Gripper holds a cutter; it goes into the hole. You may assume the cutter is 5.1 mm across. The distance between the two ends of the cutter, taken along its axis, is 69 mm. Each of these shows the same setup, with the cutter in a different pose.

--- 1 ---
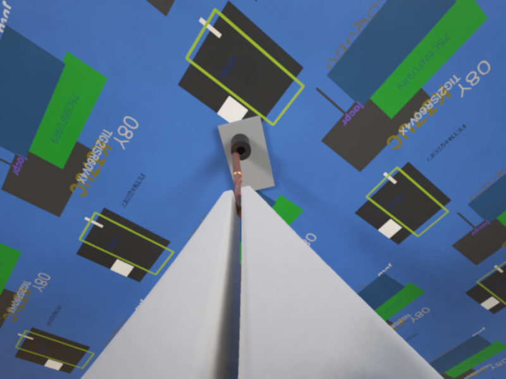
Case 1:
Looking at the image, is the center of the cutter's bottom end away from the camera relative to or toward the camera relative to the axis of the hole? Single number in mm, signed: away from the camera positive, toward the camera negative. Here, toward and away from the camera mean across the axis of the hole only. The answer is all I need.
+2.7
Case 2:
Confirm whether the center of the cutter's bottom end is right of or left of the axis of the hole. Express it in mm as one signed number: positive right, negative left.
-3.9
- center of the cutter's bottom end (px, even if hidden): [235, 155]
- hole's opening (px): [240, 150]
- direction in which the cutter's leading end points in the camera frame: [-0.08, -0.48, 0.87]

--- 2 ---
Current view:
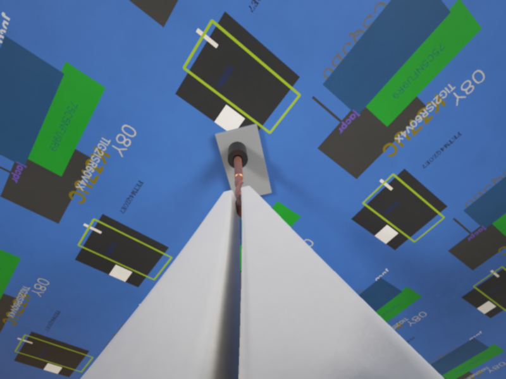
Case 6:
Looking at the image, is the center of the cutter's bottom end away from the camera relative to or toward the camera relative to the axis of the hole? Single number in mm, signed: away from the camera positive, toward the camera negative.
0.0
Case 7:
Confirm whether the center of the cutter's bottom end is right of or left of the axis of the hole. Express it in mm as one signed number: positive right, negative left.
0.0
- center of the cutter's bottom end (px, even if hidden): [237, 159]
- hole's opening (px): [237, 159]
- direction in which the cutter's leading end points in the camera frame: [-0.05, -0.44, 0.90]

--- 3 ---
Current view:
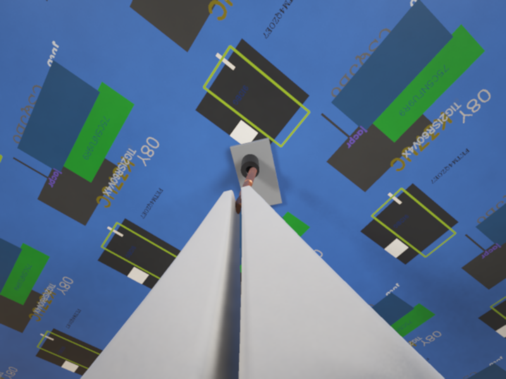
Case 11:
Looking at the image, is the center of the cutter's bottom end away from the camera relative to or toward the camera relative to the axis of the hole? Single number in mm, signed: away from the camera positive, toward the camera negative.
-3.5
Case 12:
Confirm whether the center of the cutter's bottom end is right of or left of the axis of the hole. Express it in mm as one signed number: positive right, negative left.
+2.3
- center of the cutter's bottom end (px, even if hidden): [253, 170]
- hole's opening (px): [250, 170]
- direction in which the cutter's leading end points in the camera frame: [0.12, -0.30, 0.95]

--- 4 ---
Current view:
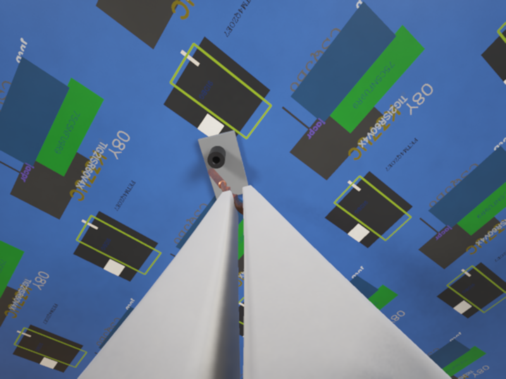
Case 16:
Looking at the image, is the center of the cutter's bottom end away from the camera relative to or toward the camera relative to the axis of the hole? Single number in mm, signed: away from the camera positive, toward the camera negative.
-0.4
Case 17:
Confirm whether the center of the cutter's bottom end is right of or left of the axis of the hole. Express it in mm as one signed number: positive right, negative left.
-1.3
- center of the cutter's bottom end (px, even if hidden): [211, 171]
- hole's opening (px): [216, 160]
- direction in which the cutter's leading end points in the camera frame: [-0.34, -0.30, 0.89]

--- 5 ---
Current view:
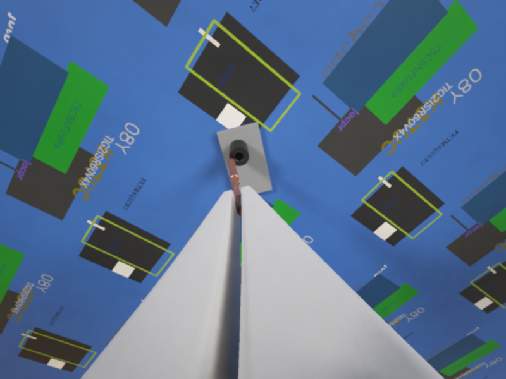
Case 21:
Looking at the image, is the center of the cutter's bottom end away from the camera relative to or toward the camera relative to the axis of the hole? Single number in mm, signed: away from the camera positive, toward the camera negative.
+1.4
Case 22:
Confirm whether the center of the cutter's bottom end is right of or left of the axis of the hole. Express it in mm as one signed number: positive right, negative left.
-5.8
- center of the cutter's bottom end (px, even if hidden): [230, 161]
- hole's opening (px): [239, 156]
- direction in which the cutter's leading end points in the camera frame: [-0.13, -0.42, 0.90]

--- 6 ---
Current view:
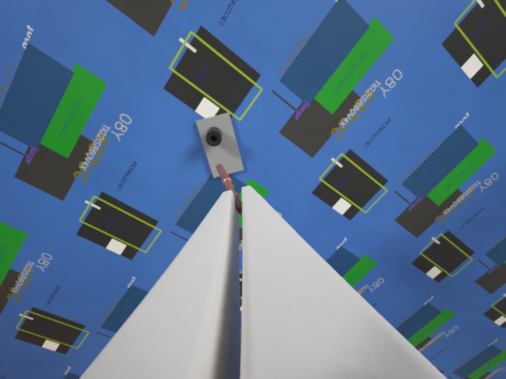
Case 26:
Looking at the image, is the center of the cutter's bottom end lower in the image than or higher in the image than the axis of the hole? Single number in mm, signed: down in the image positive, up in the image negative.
+7.3
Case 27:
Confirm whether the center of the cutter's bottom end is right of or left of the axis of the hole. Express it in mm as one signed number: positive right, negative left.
+4.4
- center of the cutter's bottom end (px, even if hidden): [219, 167]
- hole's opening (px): [213, 138]
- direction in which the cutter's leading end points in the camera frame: [-0.25, -0.35, 0.90]

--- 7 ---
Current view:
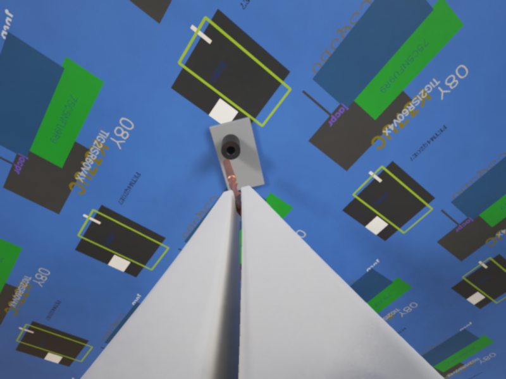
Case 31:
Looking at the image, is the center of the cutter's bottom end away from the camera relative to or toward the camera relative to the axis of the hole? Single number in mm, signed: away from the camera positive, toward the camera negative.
+4.7
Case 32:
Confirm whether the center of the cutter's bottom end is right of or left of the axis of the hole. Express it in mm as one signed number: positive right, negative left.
-2.8
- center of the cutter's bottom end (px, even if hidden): [226, 162]
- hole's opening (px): [230, 150]
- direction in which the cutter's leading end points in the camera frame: [-0.17, -0.41, 0.90]

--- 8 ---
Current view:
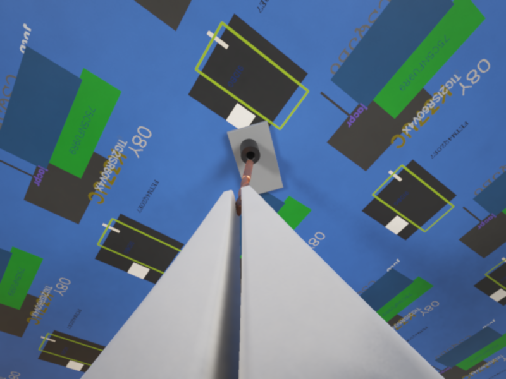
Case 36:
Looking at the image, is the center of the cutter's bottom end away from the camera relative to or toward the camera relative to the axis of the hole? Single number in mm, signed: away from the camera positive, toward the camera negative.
+2.6
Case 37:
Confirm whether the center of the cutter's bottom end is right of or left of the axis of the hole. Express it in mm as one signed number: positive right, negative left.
-1.5
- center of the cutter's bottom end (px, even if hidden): [249, 163]
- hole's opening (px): [250, 155]
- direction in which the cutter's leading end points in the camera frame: [0.08, -0.39, 0.92]
